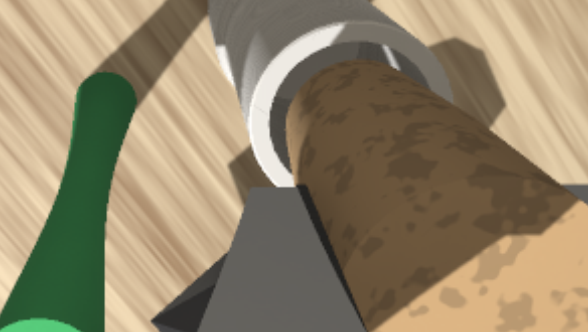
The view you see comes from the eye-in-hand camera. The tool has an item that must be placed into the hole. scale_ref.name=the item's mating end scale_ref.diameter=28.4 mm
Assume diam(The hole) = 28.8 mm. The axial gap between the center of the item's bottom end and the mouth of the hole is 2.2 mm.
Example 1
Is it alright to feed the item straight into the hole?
Yes. It's lined up and straight, so slide it straight in.
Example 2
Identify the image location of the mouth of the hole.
(351, 120)
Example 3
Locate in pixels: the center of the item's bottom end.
(355, 125)
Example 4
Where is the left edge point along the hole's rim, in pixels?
(269, 120)
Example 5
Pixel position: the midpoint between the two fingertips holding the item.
(420, 226)
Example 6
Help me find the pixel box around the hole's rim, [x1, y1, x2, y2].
[269, 41, 434, 194]
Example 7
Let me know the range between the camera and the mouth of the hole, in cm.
11.7 cm
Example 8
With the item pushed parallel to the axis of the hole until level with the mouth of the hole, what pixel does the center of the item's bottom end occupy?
(351, 120)
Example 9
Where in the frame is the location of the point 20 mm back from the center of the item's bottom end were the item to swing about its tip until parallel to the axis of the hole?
(396, 185)
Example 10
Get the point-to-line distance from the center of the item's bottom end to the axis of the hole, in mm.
0
